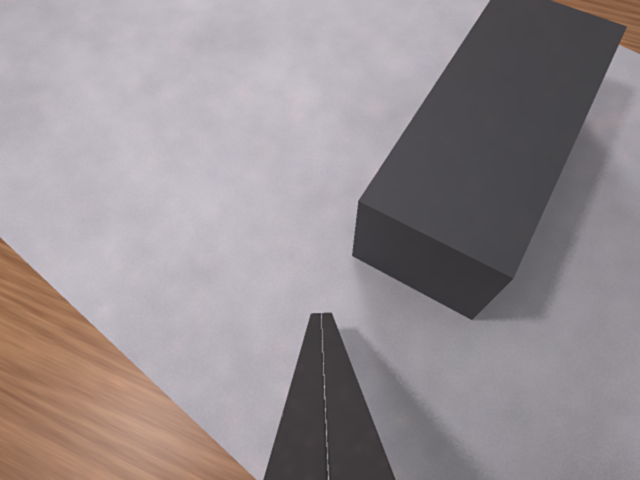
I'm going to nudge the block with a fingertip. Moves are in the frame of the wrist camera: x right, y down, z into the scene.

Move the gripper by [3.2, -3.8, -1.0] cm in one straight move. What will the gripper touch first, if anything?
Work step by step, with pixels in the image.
Path of the gripper's tip: [321, 328] to [412, 229]
Height above the table: 1.6 cm to 4.1 cm
After 4.0 cm, a finger hits the block at [403, 232].
Answer: The block
